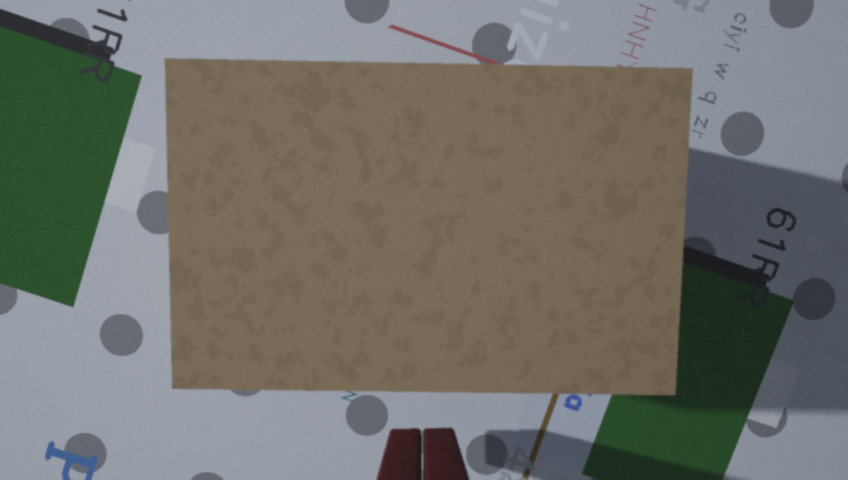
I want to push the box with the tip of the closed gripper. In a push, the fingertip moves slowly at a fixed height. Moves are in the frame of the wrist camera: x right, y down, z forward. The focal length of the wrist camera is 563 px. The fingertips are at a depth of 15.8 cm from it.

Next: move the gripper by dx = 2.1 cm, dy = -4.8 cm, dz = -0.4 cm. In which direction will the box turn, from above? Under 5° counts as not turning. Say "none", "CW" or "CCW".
CCW
